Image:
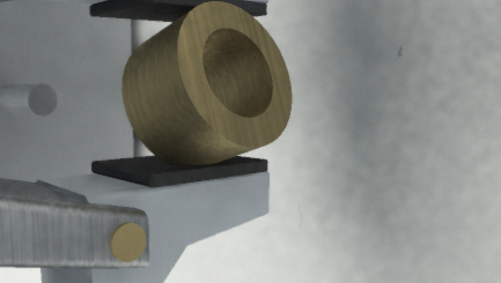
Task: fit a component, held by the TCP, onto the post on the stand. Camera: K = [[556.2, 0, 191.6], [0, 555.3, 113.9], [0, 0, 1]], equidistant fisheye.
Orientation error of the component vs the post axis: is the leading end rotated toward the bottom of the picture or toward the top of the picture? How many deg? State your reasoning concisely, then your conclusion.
Leading end at (179, 101)
10 mm back along its center line: (227, 78)
If it were straight, that would be at (227, 103)
The difference has a component of 25.2 px toward the top of the picture
At about 7.83 px/mm, that's 25.2 / 7.83 = 3.2 mm
Its tail end leans asin(3.2 / 10) = 19° that way, so its leading end points toward the bottom of the picture
Answer: 19° down

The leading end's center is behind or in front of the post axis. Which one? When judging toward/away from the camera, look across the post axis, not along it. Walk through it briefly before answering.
Leading end at (179, 101), post at (43, 100)
Gap along the axis ≈ 46.3 mm
Pushed straight on, it lands at (46, 98)
Its miss has a component of 3.1 px away from the viewer
Scale that way ≈ 4.31 px/mm
Offset = 3.1 / 4.31 = 0.7 mm
Answer: Behind

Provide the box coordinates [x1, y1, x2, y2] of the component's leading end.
[120, 38, 231, 169]

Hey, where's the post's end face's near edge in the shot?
(28, 99)

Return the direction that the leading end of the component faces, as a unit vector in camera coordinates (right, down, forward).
[-0.62, 0.29, 0.73]

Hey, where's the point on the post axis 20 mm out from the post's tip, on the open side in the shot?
(87, 101)

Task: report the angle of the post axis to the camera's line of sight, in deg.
23

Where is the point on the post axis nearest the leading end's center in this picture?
(175, 103)
